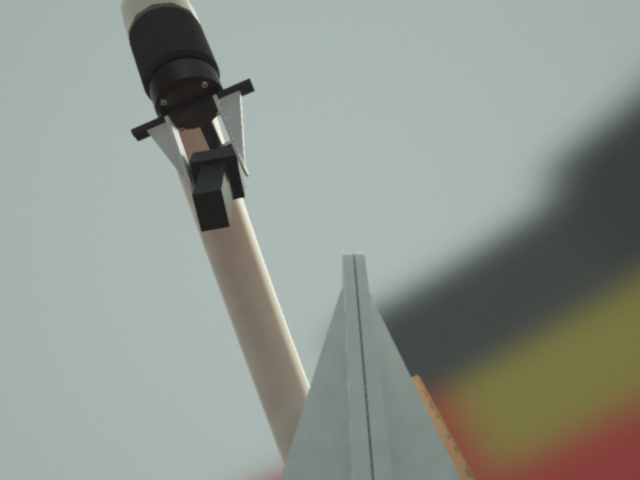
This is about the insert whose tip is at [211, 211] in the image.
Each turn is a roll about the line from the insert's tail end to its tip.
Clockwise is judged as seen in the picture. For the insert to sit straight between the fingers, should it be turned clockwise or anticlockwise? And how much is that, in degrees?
anticlockwise, 13°

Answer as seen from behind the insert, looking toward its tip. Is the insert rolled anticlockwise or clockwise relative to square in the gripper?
anticlockwise

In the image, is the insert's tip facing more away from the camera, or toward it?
toward

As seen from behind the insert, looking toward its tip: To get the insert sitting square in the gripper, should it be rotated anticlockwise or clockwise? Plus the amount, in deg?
clockwise, 13°

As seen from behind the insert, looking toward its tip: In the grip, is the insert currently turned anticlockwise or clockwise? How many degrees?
anticlockwise, 13°
